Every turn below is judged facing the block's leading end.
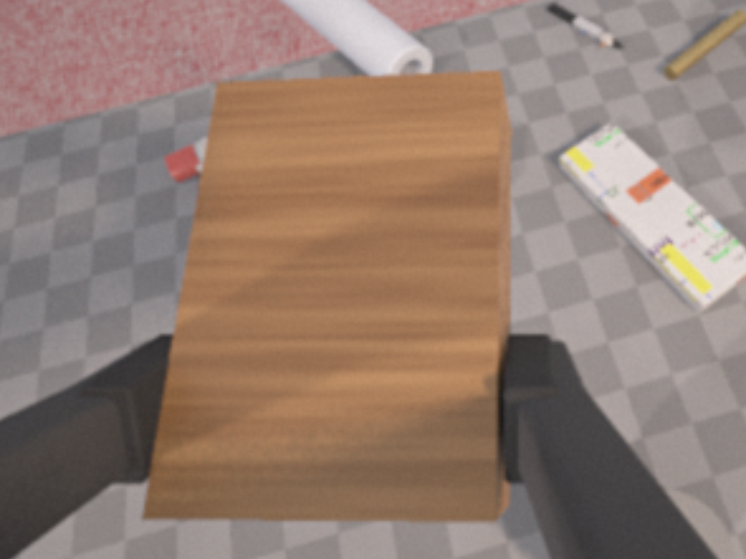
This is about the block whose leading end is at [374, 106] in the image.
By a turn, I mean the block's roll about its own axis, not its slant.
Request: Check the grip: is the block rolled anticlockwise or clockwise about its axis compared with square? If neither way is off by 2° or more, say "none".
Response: Clockwise

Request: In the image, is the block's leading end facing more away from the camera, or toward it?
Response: Away

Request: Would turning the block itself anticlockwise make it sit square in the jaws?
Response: Yes
